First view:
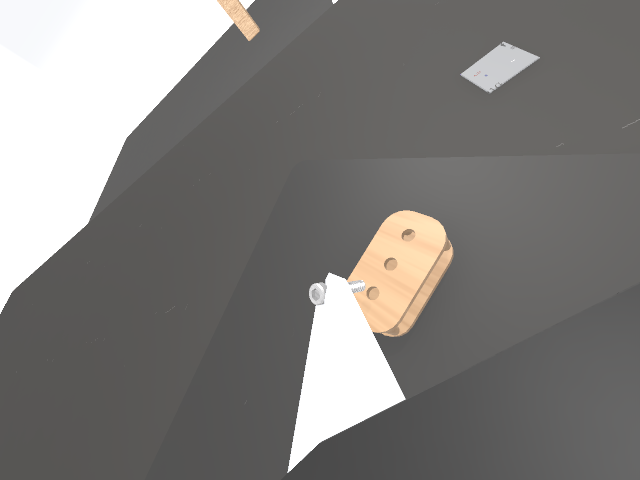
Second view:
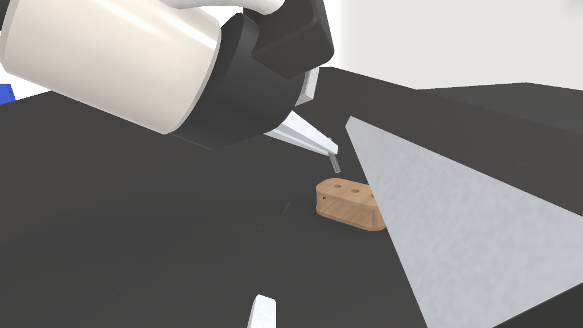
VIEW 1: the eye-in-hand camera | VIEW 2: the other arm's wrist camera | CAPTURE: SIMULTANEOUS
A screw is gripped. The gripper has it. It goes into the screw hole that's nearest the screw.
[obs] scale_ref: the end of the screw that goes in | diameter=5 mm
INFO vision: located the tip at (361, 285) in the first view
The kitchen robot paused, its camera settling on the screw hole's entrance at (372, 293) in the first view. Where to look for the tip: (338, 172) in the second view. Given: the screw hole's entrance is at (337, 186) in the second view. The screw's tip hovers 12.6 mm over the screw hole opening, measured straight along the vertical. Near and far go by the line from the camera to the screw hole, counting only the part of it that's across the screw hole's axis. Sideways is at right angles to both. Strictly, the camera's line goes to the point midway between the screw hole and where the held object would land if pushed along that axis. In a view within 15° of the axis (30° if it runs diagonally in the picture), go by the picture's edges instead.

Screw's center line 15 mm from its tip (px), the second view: (331, 154)
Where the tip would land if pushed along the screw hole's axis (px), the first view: (372, 292)

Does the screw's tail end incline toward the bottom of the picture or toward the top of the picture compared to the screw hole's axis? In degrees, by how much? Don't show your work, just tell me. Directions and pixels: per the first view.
Down, 22°
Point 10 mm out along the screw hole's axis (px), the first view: (363, 288)
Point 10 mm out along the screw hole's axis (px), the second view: (337, 175)
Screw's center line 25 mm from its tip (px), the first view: (322, 293)
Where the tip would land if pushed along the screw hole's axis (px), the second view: (337, 186)
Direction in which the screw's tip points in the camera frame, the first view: [0.68, 0.02, 0.73]
